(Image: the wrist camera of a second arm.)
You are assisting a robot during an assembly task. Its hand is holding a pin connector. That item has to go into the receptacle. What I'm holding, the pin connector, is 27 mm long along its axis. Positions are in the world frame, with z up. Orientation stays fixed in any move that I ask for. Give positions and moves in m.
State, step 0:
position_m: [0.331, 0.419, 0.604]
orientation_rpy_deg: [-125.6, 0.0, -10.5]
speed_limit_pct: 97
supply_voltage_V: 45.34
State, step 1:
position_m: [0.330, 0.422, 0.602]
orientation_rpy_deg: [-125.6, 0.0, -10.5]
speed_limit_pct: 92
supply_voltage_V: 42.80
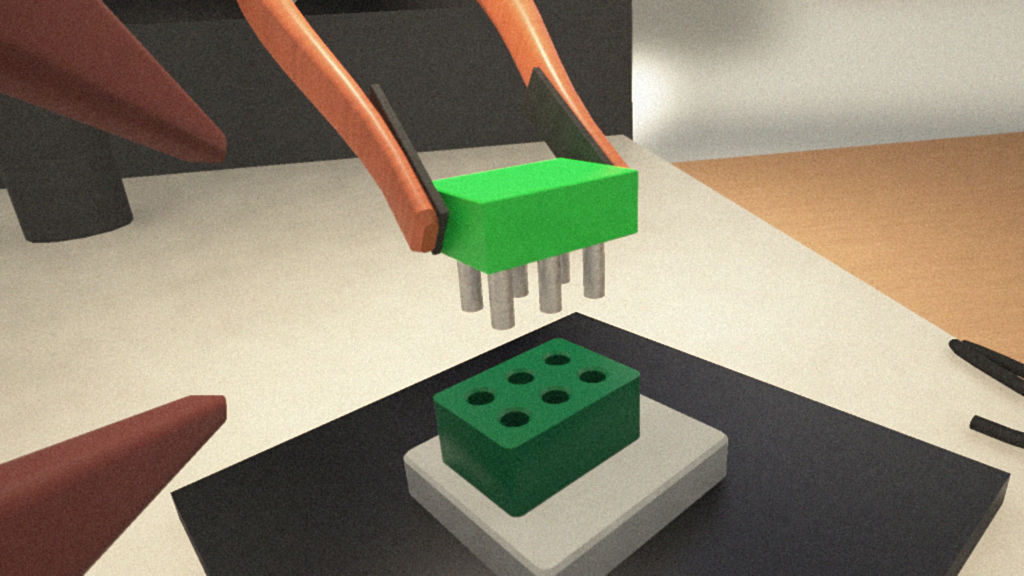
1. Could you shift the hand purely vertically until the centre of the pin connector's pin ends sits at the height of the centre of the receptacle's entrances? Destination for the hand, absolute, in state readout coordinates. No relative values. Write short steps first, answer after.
Now at [0.330, 0.422, 0.602]
Move by [0.000, 0.000, -0.021]
x: 0.330 + 0.000 = 0.330
y: 0.422 + 0.000 = 0.422
z: 0.602 - 0.021 = 0.581
=> [0.330, 0.422, 0.581]
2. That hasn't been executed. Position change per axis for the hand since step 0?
[-0.001, 0.003, -0.002]
